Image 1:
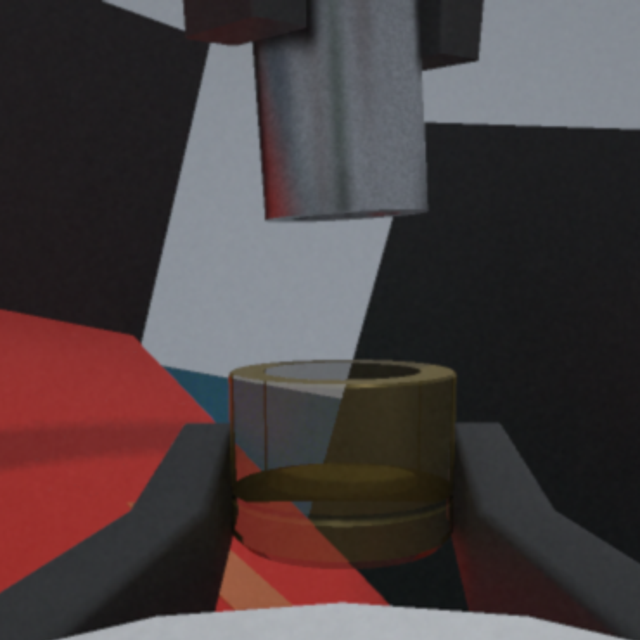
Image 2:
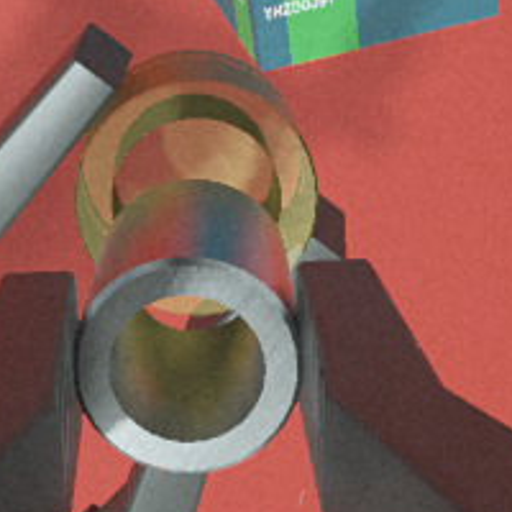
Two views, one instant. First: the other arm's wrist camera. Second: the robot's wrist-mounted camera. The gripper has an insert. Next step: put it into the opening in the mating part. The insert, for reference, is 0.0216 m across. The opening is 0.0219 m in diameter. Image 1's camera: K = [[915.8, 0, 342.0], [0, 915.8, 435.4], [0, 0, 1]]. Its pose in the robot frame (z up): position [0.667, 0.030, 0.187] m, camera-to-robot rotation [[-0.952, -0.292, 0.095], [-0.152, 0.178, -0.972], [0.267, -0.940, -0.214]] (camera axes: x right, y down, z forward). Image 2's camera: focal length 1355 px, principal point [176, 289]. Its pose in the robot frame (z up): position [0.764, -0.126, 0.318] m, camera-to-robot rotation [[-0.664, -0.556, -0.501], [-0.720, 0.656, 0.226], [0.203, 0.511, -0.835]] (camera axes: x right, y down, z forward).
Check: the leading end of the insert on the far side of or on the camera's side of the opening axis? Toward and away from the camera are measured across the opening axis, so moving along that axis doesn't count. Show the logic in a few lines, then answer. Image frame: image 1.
Image 1: leading end at [346, 216], opening at [342, 370]
Image 2: leading end at [193, 270], opening at [196, 202]
Let g be the gap along the axis, d the offset away from image 1's camera, and s the offset to the right in image 1
s ≈ 0.5 mm
In image 1 it looks 20.4 mm out along the axis: 0.99 g + 0.11 d = 20.4
In image 2 it looks 7.7 mm out along the axis: 0.28 g - 0.7 d + 0.66 s = 7.7
Solving: g = 20.8 mm, d = -2.2 mm
Answer: camera's side
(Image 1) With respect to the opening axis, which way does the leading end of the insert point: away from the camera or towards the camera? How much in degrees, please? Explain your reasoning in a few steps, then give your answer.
If it were straight, the insert would be seen about 93° from end-on
It's seen about 93° from end-on
Its back end leans 93 - 93 = 0°
Answer: 0°
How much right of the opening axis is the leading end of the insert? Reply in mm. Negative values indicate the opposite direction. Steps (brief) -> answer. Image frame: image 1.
Leading end at [346, 216], opening at [342, 370]
Gap along the axis ≈ 20.7 mm
Pushed straight in, it lands at [346, 372]
Its miss has a component of 3.8 px right
Scale that way ≈ 7.27 px/mm
Offset = 3.8 / 7.27 = 0.5 mm
Answer: 0.5
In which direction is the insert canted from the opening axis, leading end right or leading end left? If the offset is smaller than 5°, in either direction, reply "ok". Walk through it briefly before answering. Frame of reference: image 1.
Leading end at [346, 216]
20 mm back along its center line: [337, 56]
If it were straight, that would be at [346, 56]
The difference has a component of 9.3 px left
At about 7.79 px/mm, that's 9.3 / 7.79 = 1.2 mm
Its back end leans asin(1.2 / 20) = 3° that way, so its leading end points right
Answer: ok
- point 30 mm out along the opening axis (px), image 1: [342, 145]
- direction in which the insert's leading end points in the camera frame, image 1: [0.06, 0.98, 0.18]
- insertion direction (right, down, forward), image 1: [0.00, 0.98, 0.18]
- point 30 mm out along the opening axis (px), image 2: [204, 281]
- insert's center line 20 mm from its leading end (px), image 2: [189, 329]
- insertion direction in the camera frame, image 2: [-0.02, -0.34, 0.94]
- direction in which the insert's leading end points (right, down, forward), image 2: [0.03, -0.31, 0.95]
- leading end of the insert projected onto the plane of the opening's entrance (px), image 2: [189, 217]
